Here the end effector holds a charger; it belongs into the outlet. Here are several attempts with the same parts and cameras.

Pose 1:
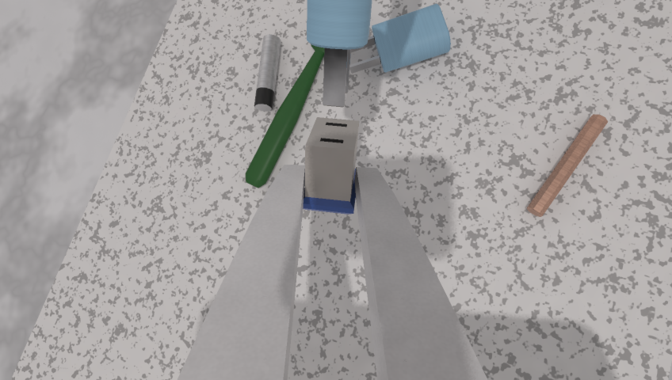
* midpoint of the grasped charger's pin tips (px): (335, 98)
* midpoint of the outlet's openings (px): (334, 132)
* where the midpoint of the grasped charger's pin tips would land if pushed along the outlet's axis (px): (334, 132)
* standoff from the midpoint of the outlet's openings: 11 mm

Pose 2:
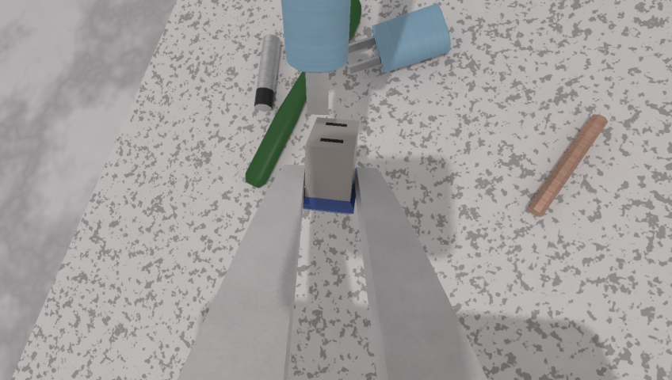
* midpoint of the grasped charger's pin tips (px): (318, 101)
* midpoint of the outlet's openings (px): (334, 132)
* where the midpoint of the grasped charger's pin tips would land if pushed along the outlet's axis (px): (317, 131)
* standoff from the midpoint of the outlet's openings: 10 mm
